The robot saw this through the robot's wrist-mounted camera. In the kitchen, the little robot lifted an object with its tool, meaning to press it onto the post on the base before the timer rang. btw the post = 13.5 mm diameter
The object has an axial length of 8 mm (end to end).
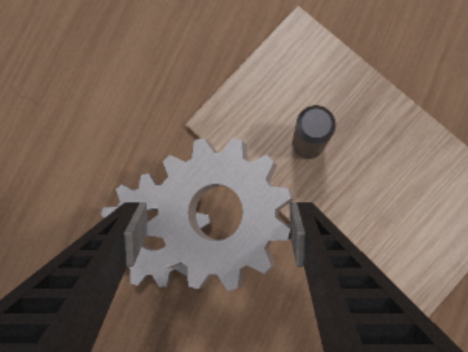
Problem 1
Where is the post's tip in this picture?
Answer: (316, 123)
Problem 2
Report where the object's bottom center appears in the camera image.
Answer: (221, 213)
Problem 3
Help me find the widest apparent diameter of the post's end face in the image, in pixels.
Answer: 30
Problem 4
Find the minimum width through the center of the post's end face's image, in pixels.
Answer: 28
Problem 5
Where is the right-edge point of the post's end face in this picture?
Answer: (331, 123)
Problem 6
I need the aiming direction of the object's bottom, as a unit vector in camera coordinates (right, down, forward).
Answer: [0.20, 0.16, 0.97]
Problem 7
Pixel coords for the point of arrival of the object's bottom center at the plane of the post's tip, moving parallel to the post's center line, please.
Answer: (224, 214)
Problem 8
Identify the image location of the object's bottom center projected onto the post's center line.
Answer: (319, 116)
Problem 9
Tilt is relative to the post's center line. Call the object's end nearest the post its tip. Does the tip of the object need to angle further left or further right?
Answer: Further left
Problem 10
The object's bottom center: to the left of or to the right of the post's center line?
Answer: left
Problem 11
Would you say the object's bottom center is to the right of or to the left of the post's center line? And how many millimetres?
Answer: 31.0 mm left
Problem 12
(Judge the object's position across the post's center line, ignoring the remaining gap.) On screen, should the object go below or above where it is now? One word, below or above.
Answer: above
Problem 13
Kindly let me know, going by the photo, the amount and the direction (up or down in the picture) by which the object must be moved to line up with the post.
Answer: Up, 30.4 mm
